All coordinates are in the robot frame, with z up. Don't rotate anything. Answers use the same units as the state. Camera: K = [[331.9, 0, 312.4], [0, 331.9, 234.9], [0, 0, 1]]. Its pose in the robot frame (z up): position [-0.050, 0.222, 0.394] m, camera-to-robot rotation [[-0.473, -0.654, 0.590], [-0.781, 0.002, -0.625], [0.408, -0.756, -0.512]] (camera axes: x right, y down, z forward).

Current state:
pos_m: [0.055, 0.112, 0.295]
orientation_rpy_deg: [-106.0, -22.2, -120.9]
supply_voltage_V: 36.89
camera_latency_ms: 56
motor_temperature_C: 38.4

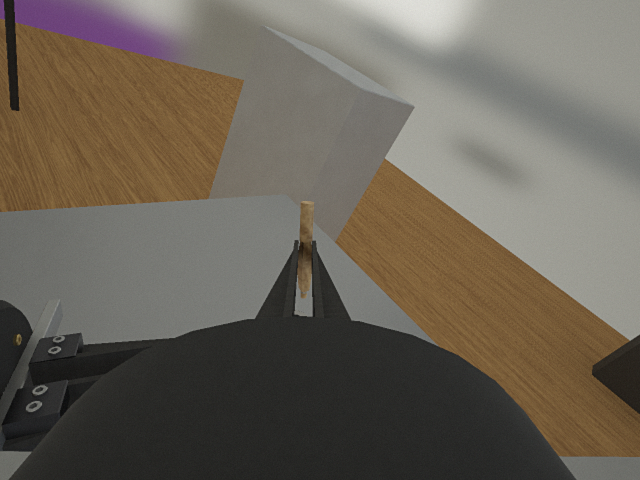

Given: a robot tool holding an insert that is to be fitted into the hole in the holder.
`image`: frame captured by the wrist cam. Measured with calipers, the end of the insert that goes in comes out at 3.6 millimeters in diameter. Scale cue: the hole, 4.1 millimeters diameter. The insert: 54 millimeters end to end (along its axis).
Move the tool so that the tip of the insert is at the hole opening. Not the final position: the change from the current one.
[-0.005, 0.003, -0.010]
